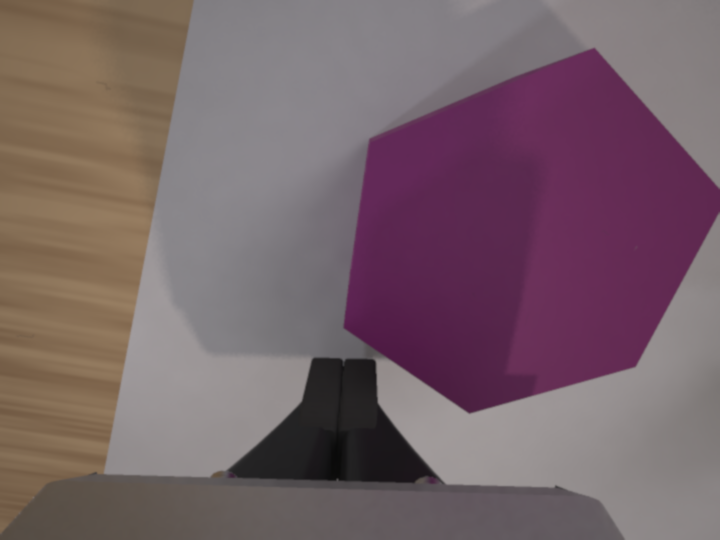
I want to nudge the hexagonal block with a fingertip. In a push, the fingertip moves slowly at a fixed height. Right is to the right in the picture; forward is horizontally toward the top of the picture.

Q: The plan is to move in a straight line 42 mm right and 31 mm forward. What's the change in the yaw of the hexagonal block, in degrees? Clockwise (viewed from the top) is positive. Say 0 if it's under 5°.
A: -31

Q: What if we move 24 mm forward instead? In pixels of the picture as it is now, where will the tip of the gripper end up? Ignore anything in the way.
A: [342, 318]

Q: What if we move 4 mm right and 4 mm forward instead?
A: [357, 373]

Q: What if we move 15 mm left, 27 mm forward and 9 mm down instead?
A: [296, 297]

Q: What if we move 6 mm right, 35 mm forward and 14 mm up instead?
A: [363, 310]

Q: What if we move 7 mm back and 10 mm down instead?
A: [345, 379]
